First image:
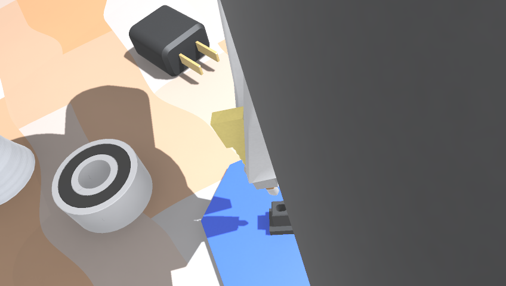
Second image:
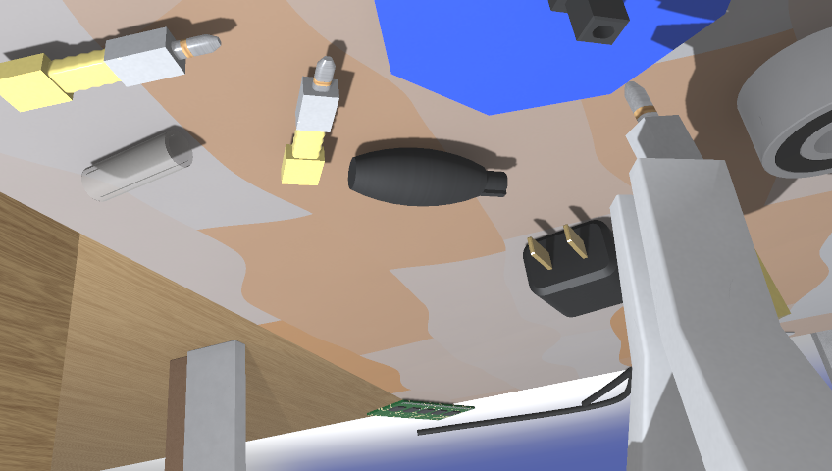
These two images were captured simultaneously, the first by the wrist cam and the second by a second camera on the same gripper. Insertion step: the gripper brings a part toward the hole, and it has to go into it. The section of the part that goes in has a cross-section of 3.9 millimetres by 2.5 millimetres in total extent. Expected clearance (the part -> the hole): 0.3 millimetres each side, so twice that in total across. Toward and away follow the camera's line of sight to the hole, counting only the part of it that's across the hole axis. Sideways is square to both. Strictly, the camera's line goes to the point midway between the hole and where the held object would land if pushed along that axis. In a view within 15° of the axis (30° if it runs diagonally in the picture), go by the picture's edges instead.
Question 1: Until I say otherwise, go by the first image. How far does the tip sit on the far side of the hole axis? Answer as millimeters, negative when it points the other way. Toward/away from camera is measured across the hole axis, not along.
-0.7
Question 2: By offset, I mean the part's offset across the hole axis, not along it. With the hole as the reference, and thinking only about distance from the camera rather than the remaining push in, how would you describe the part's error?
Closer to the camera than the target
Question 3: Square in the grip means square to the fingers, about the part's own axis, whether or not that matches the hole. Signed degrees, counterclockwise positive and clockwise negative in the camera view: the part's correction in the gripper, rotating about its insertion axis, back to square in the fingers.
16°
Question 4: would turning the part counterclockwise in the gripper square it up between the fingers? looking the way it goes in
yes
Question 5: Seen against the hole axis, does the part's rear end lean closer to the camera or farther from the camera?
Farther
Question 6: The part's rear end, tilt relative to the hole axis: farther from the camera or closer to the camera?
Farther
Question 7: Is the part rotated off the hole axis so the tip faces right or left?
Right
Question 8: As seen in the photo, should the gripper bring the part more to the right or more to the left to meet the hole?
It should bring it more to the right.
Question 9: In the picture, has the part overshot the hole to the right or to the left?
It has overshot to the left.
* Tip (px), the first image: (275, 193)
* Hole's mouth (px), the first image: (281, 207)
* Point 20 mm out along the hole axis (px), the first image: (275, 181)
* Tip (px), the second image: (629, 83)
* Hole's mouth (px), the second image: (603, 32)
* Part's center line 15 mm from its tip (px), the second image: (667, 155)
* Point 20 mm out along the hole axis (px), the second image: (633, 119)
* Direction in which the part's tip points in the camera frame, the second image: [-0.30, -0.88, 0.37]
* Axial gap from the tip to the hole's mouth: 12.8 mm
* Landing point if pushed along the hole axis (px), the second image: (610, 29)
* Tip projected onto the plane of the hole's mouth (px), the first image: (278, 210)
